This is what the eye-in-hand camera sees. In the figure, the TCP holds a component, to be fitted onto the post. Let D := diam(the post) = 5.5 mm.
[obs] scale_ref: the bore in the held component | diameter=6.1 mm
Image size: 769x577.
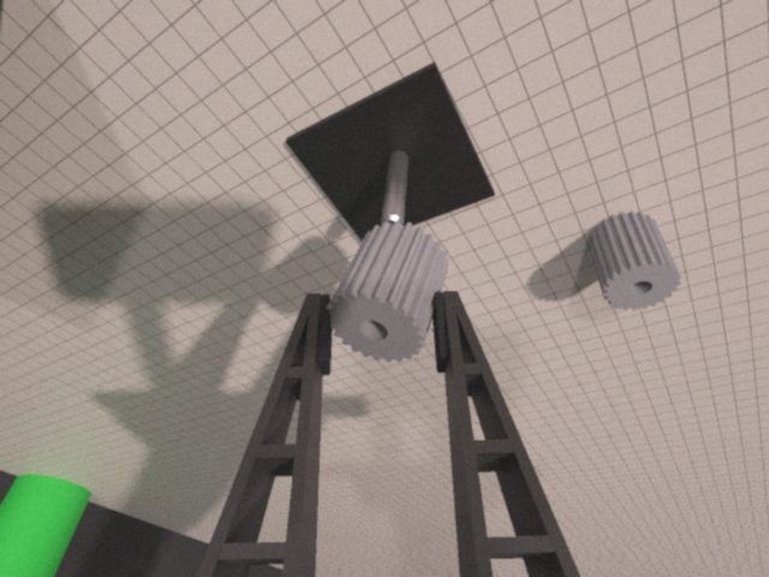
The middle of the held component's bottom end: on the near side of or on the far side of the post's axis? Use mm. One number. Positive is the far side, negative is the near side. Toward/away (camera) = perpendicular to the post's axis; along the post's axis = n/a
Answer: 1.1
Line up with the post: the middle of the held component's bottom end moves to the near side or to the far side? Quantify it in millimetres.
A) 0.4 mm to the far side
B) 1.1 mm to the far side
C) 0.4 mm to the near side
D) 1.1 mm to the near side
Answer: D
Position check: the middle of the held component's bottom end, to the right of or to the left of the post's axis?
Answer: right
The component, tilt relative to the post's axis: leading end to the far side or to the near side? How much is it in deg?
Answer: 1° to the far side
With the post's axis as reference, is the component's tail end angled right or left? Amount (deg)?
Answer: 13° left
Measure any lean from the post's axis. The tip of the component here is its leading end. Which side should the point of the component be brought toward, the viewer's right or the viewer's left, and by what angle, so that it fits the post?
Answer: The viewer's left, 13°
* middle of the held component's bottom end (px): [404, 257]
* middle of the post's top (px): [392, 225]
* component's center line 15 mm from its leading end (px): [385, 302]
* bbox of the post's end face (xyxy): [384, 220, 399, 231]
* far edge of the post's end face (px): [391, 231]
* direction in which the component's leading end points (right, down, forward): [0.30, -0.70, 0.65]
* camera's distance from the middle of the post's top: 11.7 cm
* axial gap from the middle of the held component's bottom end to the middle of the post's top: 9.5 mm
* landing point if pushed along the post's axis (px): [406, 230]
